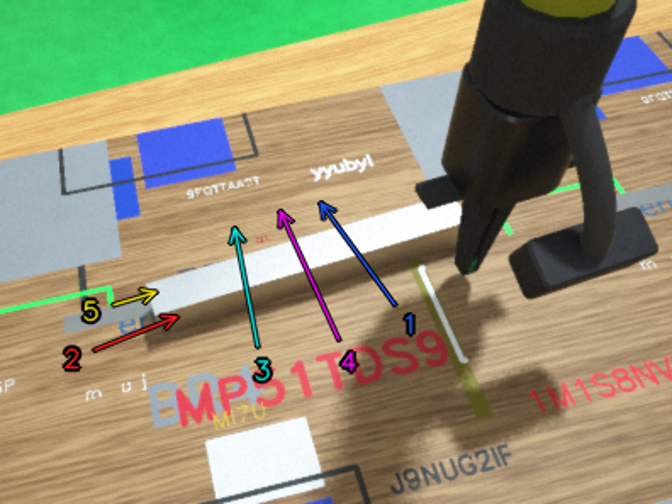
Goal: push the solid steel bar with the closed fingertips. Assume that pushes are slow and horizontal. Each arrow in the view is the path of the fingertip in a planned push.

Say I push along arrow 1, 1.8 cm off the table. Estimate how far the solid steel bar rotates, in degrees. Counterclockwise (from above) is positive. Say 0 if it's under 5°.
31

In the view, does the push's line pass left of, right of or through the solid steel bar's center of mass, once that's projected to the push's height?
Right of it

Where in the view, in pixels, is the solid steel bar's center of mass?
(310, 263)

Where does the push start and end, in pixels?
From (395, 305) to (321, 203)
